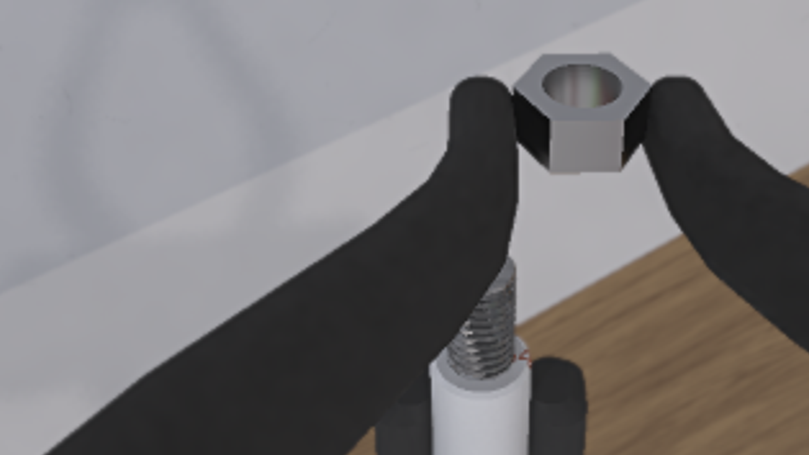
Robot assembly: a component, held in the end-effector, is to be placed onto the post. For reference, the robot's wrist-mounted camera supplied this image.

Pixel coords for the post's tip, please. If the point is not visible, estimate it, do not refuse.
[481, 267]
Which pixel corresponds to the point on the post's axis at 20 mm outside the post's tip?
[482, 118]
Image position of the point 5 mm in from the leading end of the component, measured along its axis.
[581, 99]
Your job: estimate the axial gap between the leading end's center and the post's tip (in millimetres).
15 mm
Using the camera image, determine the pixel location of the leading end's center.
[579, 138]
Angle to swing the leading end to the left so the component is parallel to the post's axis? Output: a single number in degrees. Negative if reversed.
0
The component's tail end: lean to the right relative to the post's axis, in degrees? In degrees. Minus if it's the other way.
0
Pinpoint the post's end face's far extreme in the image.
[483, 244]
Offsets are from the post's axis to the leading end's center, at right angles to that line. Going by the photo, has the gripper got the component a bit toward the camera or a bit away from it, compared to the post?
A bit away from the camera, 5 mm.
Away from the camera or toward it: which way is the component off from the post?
away
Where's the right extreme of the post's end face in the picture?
[515, 268]
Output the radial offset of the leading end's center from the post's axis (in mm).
11 mm
